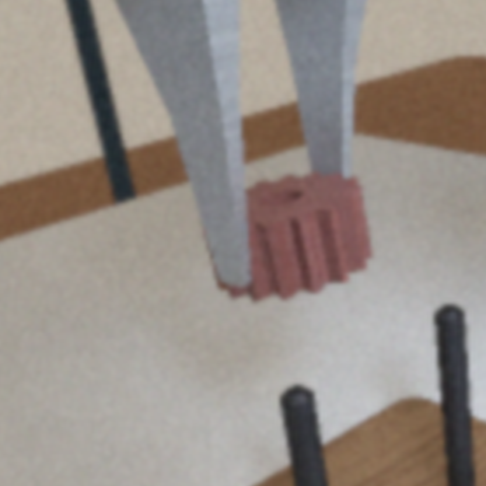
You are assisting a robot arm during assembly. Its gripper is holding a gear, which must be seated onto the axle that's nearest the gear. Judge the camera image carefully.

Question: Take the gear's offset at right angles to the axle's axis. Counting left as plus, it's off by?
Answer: -4 mm
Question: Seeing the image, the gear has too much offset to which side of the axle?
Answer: The right
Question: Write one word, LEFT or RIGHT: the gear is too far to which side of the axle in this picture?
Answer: RIGHT
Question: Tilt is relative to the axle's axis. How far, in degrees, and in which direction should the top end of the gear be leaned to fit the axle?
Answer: 3° to the right
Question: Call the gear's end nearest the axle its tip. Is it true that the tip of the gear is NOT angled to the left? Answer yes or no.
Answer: yes
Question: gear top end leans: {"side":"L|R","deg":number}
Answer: {"side":"L","deg":3}
